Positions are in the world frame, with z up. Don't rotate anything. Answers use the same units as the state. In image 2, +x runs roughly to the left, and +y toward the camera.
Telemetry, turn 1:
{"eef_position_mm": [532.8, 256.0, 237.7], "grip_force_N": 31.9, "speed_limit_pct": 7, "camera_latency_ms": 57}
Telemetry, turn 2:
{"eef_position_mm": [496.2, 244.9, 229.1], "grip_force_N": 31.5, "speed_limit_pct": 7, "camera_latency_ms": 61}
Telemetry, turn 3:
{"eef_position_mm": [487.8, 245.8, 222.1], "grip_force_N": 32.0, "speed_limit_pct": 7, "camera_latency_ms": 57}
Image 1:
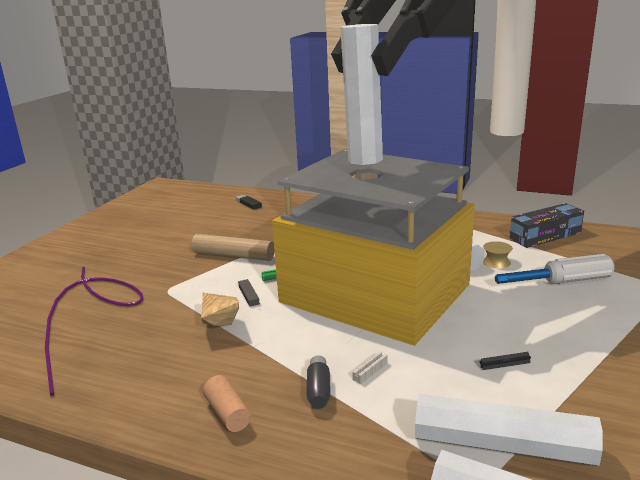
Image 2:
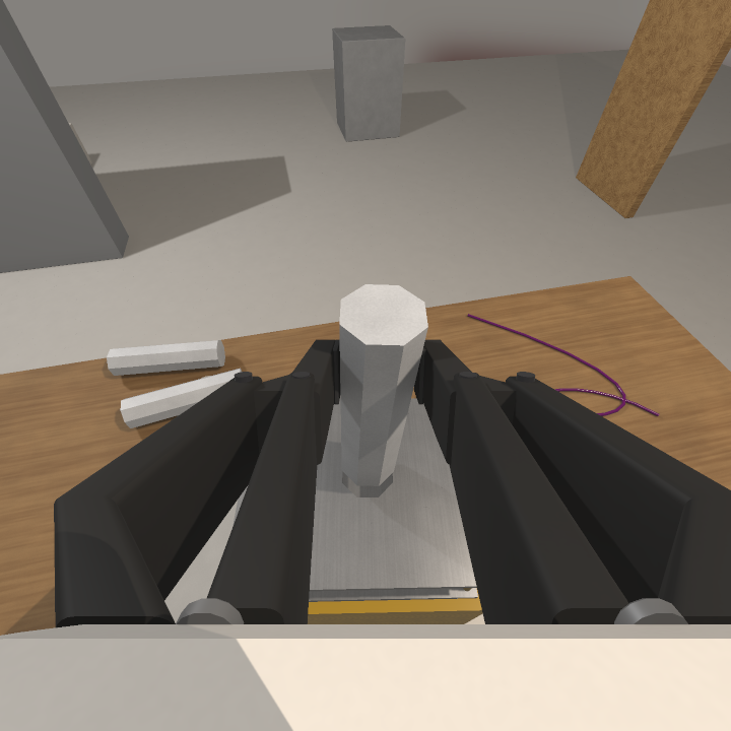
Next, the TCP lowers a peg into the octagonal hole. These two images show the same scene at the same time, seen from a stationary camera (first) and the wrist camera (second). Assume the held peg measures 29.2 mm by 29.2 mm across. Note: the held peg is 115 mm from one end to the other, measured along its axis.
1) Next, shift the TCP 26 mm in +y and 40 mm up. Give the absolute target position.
[487.8, 271.8, 262.1]

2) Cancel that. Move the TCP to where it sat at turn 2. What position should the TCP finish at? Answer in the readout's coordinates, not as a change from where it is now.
[496.2, 244.9, 229.1]

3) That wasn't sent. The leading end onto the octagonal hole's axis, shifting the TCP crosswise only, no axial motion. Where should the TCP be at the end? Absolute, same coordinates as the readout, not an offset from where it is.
[487.9, 246.9, 222.1]
